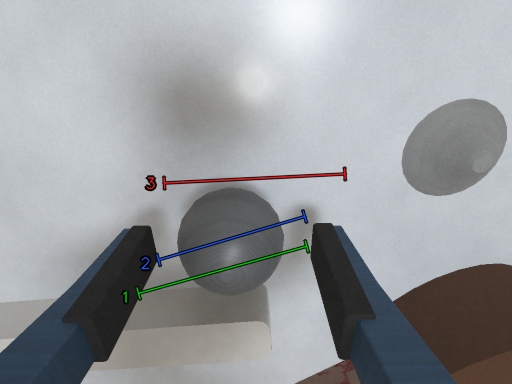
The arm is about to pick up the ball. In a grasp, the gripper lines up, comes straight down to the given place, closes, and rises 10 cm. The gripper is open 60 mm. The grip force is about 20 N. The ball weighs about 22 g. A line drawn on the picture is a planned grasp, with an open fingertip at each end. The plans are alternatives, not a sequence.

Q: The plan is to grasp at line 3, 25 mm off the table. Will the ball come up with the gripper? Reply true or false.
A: false

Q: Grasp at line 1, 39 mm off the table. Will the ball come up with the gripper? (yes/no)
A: no
